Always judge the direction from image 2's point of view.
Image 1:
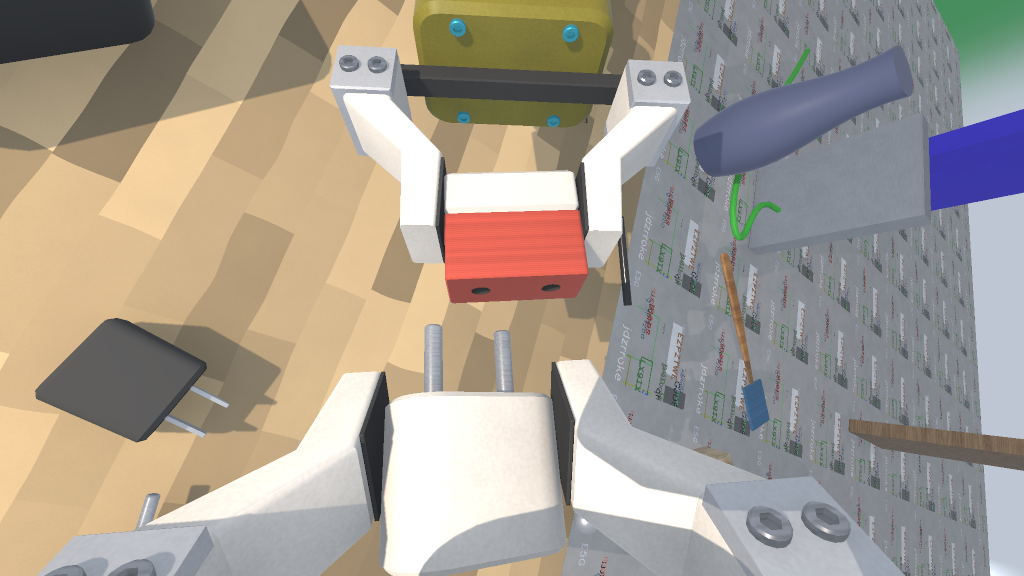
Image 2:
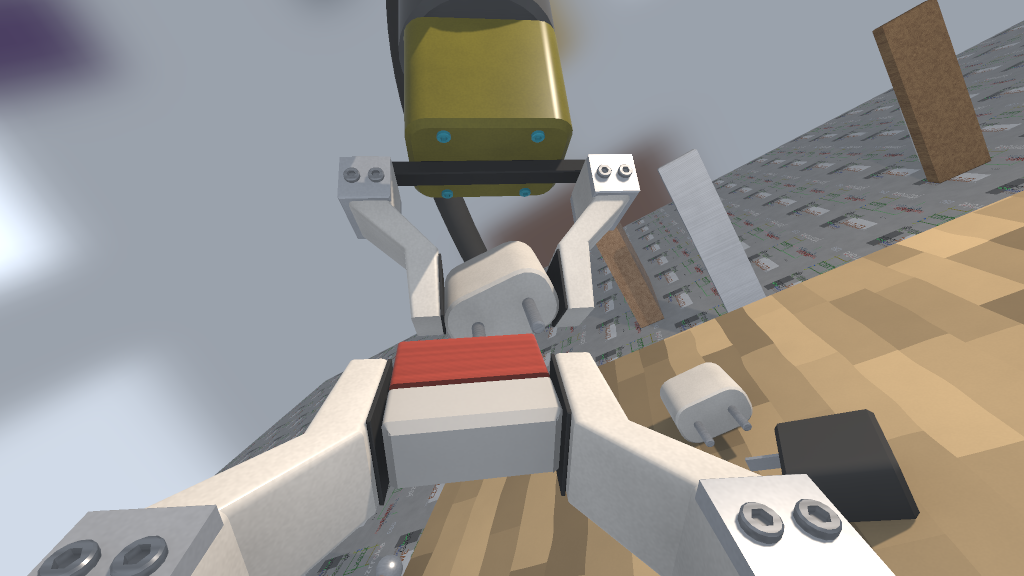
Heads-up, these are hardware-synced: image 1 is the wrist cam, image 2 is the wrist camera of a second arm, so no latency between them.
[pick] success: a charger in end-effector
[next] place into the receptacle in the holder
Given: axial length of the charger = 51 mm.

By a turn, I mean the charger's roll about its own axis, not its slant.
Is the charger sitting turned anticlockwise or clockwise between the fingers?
anticlockwise
